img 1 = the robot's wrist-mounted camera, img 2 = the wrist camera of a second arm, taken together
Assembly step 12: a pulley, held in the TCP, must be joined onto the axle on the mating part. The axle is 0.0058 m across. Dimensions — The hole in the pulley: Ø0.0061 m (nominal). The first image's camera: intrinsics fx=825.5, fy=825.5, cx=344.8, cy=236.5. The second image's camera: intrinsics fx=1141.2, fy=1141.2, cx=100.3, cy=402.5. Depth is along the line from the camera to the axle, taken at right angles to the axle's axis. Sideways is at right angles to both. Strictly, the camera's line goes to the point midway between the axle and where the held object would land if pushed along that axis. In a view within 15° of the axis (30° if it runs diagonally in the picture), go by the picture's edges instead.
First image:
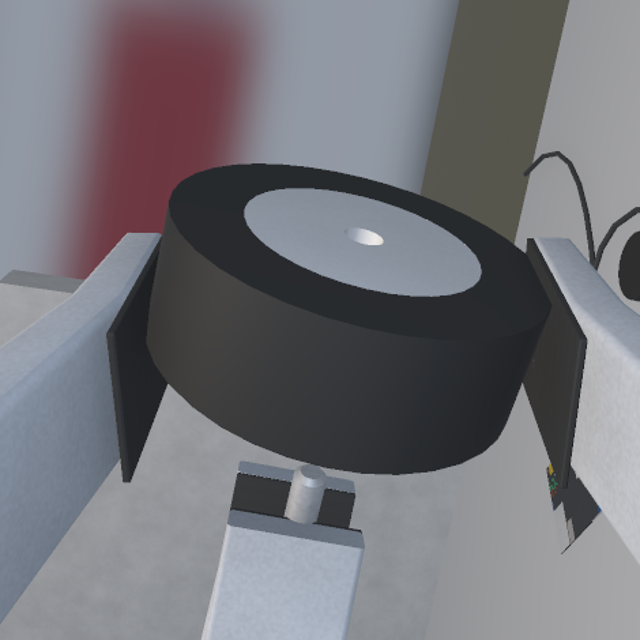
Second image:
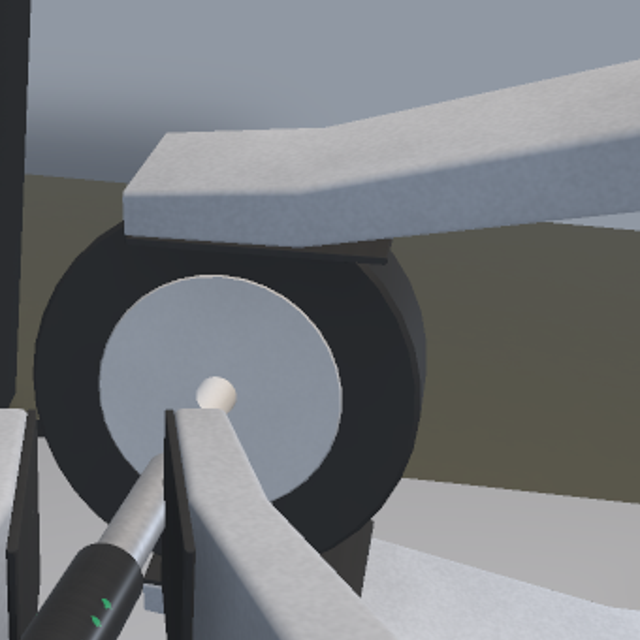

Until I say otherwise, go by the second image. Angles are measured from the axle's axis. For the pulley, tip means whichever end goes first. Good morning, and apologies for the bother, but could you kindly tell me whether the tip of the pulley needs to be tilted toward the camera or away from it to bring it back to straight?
Away
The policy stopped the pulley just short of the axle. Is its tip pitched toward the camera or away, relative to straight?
Its tip is pitched toward the camera.
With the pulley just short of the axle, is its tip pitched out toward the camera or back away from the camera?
Out toward the camera
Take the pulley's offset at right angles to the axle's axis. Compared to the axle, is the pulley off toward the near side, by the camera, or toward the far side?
Toward the near side, 1.9 mm.
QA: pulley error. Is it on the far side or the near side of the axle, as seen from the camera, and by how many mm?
Near side, 1.9 mm
